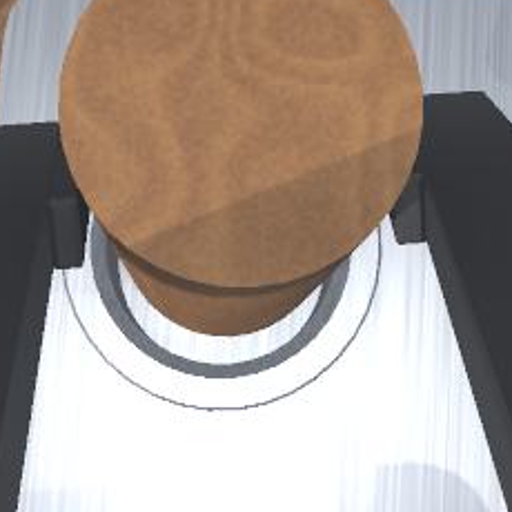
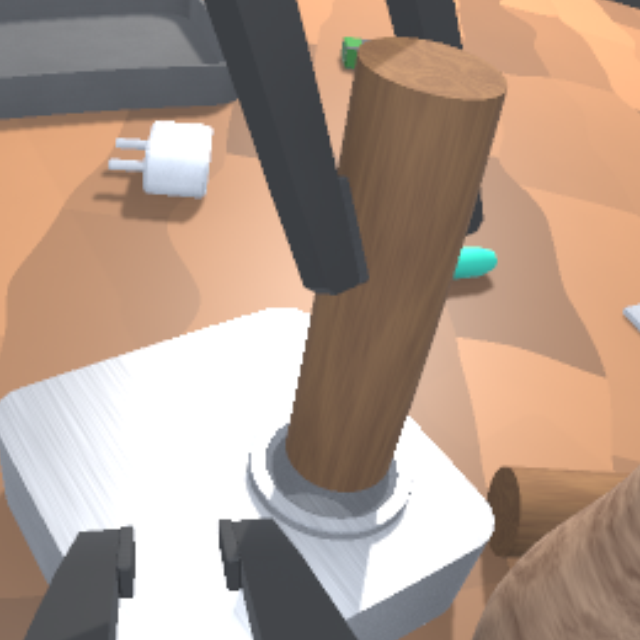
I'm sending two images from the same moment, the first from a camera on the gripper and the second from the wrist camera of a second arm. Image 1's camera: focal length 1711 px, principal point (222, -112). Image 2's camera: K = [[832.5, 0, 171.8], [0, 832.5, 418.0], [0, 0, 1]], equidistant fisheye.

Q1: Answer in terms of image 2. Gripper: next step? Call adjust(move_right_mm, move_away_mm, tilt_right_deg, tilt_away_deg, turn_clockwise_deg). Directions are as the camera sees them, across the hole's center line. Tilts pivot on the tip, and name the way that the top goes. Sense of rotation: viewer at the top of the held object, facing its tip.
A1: adjust(-0.5, 1.0, 0, 1, 0)
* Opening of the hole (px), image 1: (220, 243)
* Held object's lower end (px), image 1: (225, 230)
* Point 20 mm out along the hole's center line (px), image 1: (219, 227)
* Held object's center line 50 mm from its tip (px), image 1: (231, 177)
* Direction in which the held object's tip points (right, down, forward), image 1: [-0.01, 0.29, 0.96]
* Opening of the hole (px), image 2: (332, 464)
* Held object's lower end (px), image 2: (338, 449)
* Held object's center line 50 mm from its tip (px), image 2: (385, 272)
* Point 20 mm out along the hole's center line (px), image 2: (349, 403)
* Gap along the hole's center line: 6.3 mm
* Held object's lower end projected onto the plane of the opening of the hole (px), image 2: (333, 467)
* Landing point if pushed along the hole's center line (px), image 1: (225, 234)
